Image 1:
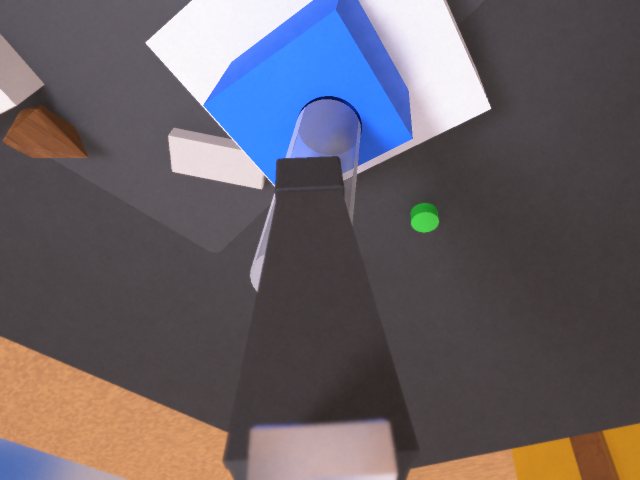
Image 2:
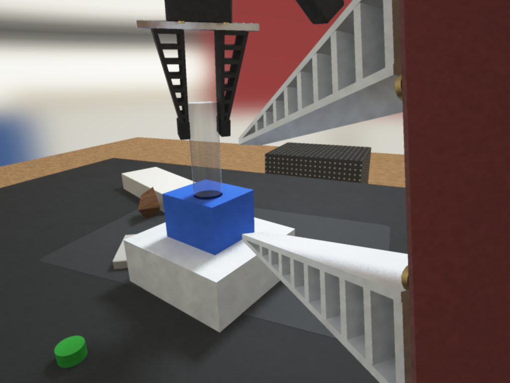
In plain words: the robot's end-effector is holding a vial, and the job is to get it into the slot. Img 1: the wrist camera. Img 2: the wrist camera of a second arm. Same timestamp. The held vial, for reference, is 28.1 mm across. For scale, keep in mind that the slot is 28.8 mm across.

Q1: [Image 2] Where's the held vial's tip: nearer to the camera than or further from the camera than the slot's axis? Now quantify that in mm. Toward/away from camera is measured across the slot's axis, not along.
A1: Further, 0.2 mm

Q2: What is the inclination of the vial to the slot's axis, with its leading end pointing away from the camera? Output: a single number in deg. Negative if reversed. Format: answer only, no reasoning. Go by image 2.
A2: -0.3
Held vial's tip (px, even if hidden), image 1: (328, 128)
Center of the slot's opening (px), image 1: (329, 127)
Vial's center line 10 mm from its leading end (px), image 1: (326, 141)
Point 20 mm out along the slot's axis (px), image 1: (324, 152)
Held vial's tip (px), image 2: (208, 193)
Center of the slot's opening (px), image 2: (208, 194)
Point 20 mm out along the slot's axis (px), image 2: (206, 175)
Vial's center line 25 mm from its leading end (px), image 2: (206, 168)
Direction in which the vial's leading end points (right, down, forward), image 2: [0.02, 0.95, 0.31]
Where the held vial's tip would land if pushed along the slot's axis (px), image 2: (208, 194)
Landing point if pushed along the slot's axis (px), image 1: (328, 126)

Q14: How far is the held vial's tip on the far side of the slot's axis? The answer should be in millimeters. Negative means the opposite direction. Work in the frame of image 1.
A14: -0.2
